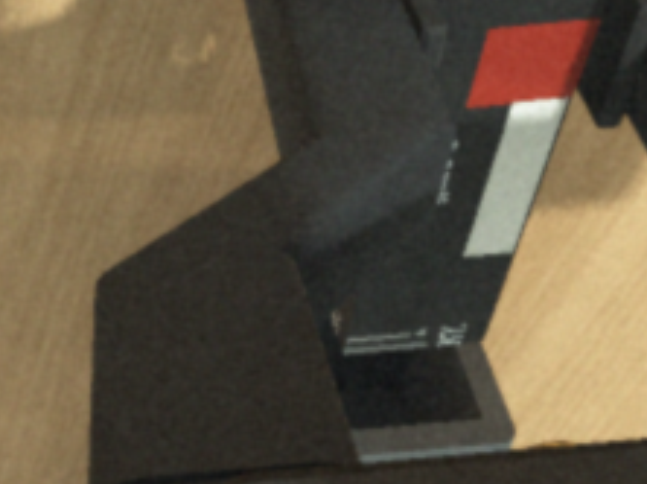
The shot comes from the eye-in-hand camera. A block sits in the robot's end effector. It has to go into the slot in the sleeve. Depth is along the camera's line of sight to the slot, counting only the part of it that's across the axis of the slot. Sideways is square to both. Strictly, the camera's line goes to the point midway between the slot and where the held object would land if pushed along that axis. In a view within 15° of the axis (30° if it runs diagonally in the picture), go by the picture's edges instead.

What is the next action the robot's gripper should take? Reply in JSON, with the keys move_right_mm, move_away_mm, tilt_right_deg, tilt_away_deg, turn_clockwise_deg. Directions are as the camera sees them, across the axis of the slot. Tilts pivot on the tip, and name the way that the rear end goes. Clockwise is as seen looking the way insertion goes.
{"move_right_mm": 0.4, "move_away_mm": -0.7, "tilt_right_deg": 0, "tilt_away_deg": 0, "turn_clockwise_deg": 0}
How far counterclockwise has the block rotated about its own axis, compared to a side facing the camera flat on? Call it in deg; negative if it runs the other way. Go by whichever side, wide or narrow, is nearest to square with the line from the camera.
28.6
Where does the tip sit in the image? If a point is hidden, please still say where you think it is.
[391, 291]
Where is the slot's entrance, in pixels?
[379, 355]
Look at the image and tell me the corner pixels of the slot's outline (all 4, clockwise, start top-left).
[282, 297], [431, 283], [483, 419], [322, 433]
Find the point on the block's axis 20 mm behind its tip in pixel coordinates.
[423, 175]
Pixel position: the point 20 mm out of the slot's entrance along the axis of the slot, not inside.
[406, 251]
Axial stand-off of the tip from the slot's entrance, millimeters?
11.5 mm
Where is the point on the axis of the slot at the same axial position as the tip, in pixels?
[394, 297]
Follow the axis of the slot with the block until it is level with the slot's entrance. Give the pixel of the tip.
[376, 349]
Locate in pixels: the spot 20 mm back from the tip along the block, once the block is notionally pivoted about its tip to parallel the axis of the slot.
[422, 174]
